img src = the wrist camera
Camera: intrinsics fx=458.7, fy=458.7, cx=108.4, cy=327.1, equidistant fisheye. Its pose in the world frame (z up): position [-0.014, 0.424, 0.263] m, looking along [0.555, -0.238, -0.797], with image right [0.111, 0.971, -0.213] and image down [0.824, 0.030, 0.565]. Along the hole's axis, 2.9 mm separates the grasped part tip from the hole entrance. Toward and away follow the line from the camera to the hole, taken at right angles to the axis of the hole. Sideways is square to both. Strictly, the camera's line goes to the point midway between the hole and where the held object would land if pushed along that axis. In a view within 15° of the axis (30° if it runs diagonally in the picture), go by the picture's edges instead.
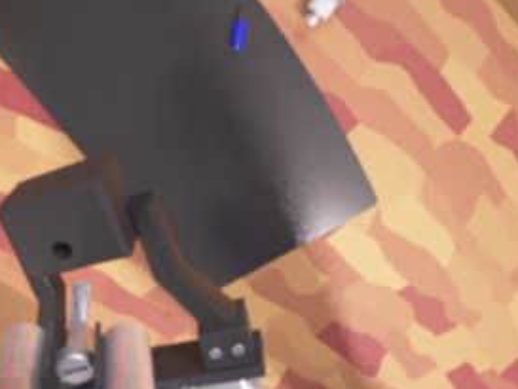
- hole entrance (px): (62, 251)
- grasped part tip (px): (81, 287)
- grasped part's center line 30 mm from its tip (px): (75, 360)
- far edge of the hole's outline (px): (58, 259)
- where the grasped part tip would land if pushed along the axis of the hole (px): (83, 281)
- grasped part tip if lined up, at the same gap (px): (59, 256)
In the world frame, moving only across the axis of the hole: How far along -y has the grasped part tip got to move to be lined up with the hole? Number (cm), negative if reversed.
0.5
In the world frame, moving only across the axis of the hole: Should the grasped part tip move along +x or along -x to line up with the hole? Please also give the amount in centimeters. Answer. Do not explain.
-x, 1.1 cm
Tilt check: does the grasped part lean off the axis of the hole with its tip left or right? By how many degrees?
left, 9.3°
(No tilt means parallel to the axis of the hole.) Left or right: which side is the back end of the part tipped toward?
Right
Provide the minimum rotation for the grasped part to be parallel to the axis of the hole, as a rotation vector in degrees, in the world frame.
[10, -1, -1]
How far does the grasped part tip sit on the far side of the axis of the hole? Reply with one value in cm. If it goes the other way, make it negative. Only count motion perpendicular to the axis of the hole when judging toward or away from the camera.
0.7
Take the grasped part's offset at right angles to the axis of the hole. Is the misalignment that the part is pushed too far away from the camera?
Yes
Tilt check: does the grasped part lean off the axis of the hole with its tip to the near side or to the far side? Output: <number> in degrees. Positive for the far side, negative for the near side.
4.4
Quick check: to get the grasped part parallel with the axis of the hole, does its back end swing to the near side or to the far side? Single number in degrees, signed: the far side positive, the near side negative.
4.4
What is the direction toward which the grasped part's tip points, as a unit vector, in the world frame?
[-0.12, -0.20, -0.97]
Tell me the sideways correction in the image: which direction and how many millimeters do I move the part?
Left, 9 mm
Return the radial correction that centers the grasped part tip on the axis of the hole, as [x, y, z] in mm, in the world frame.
[-10.6, -4.5, 1.2]
